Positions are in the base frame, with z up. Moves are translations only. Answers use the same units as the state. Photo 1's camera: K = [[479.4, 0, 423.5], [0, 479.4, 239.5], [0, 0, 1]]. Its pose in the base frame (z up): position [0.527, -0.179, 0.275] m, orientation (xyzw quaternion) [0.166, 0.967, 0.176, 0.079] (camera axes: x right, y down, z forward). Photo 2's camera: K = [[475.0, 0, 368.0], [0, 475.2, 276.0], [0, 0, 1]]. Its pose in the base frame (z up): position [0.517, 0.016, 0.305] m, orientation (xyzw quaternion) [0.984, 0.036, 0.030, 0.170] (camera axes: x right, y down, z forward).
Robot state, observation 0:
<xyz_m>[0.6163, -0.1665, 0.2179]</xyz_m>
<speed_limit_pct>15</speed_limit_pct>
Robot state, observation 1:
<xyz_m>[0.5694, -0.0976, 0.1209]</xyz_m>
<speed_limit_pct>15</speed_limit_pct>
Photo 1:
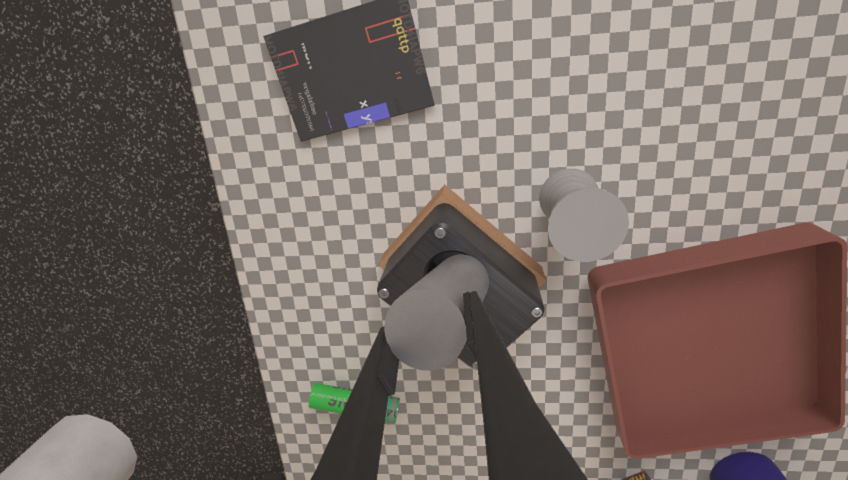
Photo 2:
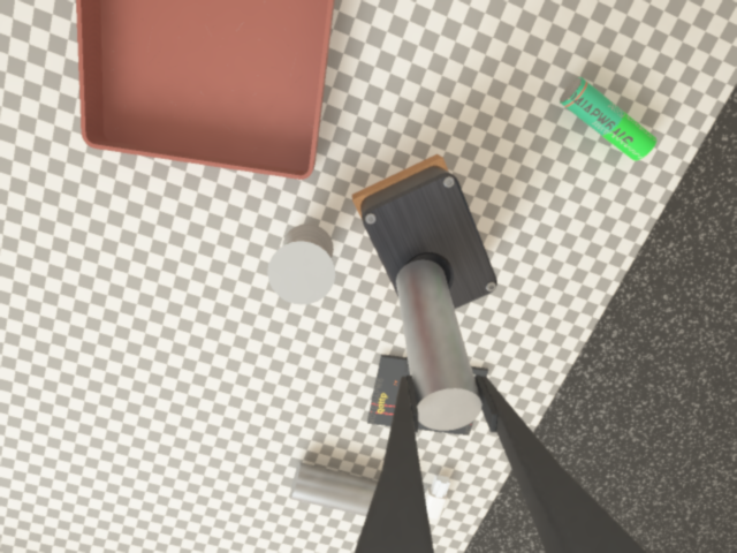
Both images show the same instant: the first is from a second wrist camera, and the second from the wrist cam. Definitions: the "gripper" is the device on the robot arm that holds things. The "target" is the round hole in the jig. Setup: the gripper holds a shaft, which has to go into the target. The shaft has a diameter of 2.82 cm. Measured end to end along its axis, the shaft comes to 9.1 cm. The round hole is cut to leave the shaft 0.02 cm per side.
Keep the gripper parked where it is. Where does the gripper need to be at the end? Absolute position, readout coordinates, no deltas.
[0.5694, -0.0976, 0.1209]
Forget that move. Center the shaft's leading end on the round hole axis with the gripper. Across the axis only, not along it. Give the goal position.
[0.5746, -0.0982, 0.1209]
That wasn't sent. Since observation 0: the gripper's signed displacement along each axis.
[-0.0469, 0.0689, -0.0970]
